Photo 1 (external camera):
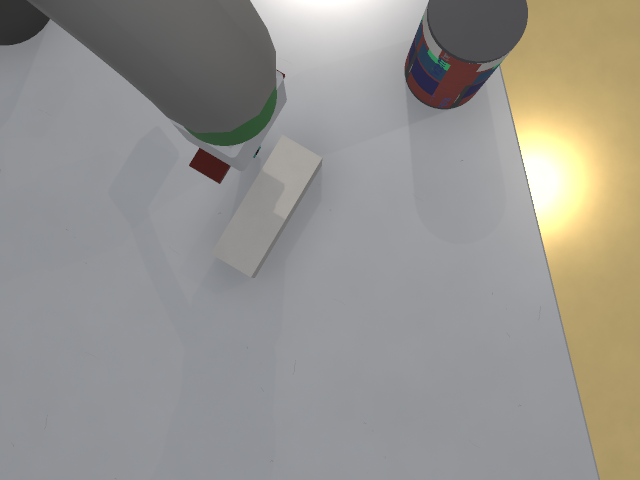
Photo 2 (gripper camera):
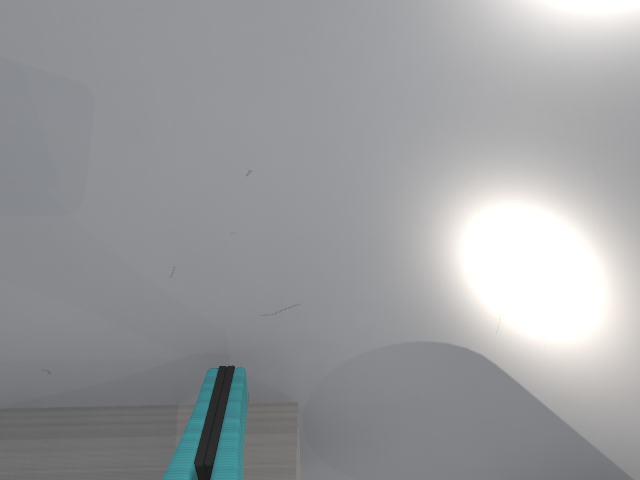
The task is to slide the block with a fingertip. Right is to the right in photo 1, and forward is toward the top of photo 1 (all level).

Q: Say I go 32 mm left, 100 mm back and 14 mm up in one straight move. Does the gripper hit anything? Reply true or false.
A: true
